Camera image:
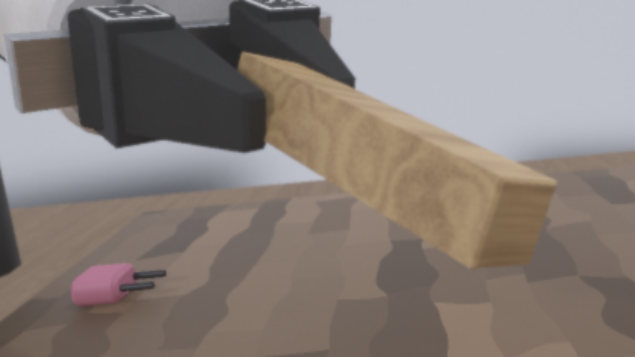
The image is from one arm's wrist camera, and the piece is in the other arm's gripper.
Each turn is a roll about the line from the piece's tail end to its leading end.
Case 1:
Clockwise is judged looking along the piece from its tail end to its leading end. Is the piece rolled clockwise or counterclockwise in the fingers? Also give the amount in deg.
Counterclockwise, 16.6°
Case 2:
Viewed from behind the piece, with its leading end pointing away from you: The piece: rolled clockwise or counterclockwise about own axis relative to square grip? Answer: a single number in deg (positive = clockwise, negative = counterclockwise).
-16.6
